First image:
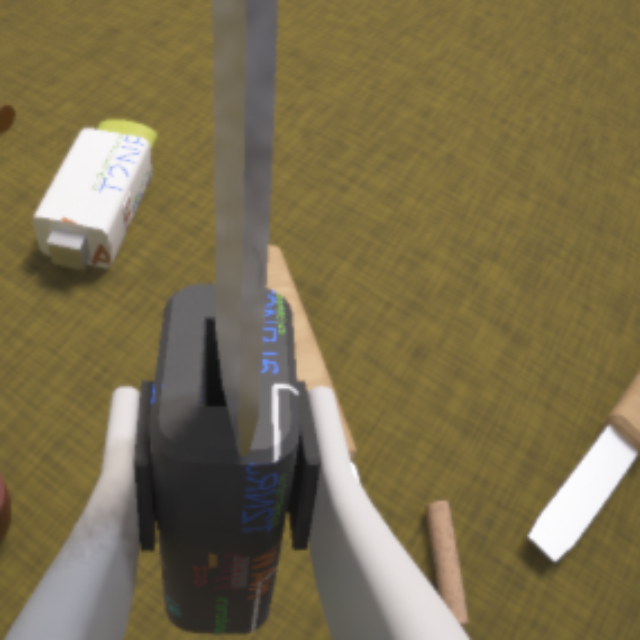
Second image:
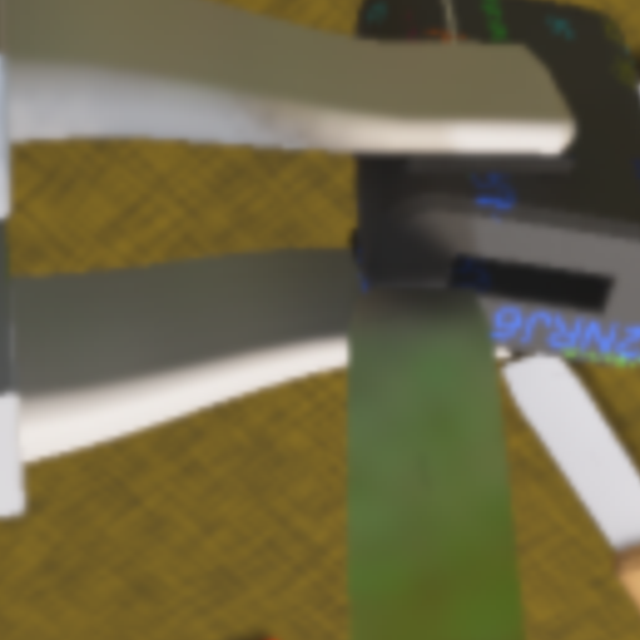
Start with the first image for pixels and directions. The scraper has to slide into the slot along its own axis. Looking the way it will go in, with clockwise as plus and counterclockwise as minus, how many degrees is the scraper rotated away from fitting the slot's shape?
-12°
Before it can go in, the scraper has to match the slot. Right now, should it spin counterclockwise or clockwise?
clockwise
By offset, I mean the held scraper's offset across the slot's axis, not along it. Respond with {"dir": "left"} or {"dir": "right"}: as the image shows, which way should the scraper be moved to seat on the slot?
{"dir": "left"}
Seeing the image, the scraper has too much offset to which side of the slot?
The right
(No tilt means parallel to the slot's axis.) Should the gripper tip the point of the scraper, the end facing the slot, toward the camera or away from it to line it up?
Toward the camera
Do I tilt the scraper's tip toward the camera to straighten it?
Yes.
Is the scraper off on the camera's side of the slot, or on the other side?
the camera's side
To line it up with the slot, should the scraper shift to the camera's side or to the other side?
the other side
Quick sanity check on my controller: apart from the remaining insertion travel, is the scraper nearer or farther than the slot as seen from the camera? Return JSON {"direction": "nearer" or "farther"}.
{"direction": "nearer"}
